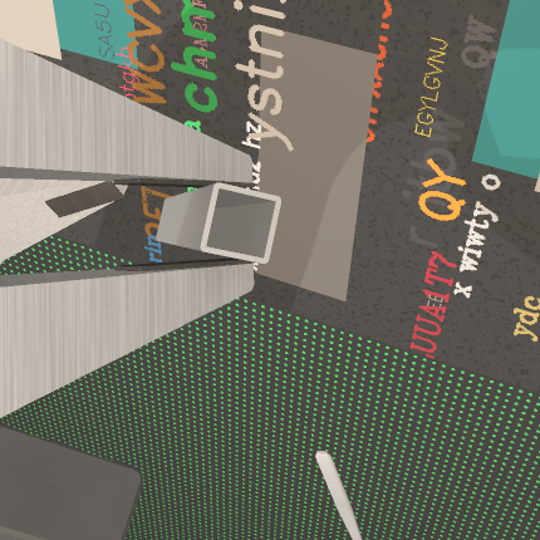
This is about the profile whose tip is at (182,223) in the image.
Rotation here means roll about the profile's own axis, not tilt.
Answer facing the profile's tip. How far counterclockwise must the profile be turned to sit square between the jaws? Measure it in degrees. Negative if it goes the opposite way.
-13
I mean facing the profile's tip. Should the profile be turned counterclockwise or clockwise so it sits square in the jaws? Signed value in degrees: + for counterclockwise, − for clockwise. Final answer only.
-13
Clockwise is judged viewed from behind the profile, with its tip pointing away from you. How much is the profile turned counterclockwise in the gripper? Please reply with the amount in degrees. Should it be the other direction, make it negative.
-13
